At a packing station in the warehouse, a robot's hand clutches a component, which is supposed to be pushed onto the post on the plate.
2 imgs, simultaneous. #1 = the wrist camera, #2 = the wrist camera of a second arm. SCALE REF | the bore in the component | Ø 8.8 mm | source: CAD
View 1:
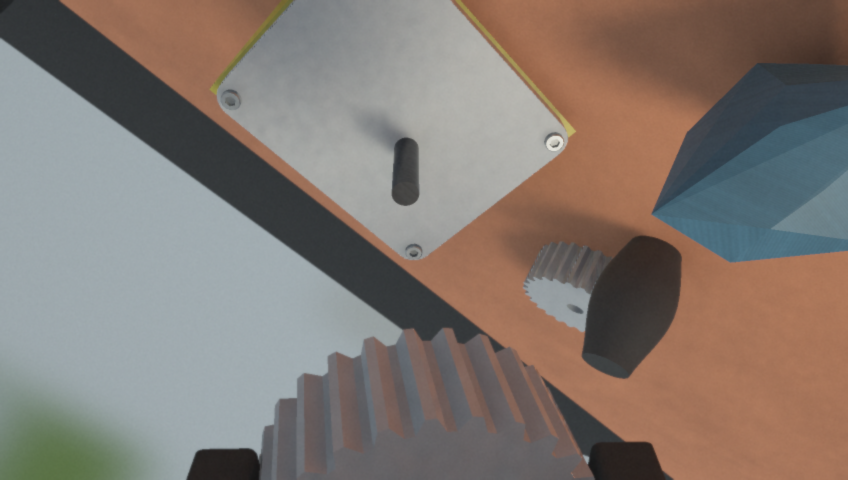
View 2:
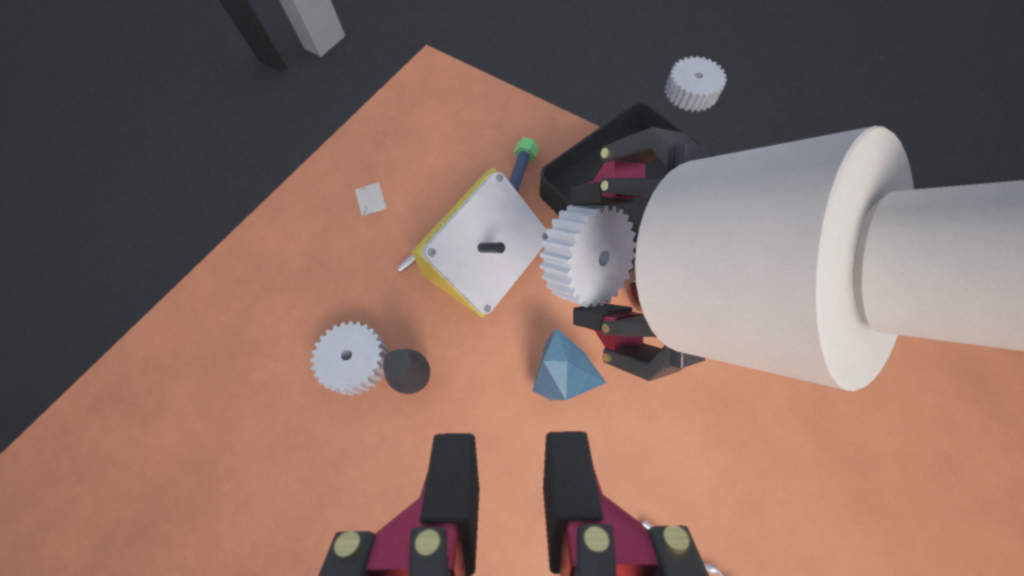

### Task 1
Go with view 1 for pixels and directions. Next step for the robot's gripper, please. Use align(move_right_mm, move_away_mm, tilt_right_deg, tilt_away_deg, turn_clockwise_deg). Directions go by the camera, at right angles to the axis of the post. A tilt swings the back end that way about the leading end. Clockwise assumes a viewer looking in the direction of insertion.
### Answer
align(-2.4, -2.4, -9, 7, 0)

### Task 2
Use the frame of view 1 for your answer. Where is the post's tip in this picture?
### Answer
(405, 194)

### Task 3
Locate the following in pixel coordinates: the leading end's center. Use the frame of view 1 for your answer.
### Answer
(412, 448)

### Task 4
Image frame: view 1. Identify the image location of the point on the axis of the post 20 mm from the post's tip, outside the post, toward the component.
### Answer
(404, 231)

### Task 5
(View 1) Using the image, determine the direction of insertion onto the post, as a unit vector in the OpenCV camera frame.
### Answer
[-0.01, -0.58, 0.82]

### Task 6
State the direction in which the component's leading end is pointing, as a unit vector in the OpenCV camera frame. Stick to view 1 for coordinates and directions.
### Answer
[-0.17, -0.48, 0.86]

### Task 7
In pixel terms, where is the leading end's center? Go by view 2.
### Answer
(575, 252)

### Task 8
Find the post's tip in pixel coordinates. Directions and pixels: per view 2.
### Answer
(500, 247)

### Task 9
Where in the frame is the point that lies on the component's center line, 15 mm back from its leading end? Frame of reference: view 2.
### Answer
(596, 256)

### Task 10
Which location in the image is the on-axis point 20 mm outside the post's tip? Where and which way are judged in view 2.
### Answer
(514, 247)

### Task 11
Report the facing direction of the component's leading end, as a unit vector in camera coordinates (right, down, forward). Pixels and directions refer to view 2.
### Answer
[-0.61, -0.24, 0.75]

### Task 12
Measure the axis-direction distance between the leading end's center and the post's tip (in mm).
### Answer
88.9 mm

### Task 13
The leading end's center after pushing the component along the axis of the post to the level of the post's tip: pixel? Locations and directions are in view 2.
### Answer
(498, 251)

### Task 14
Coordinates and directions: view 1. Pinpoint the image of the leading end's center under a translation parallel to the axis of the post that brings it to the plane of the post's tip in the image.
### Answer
(413, 200)

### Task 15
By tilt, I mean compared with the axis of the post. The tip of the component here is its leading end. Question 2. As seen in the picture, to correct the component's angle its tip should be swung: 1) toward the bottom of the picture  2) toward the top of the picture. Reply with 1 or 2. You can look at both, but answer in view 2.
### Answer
1

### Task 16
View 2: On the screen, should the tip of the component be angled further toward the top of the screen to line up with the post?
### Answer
No
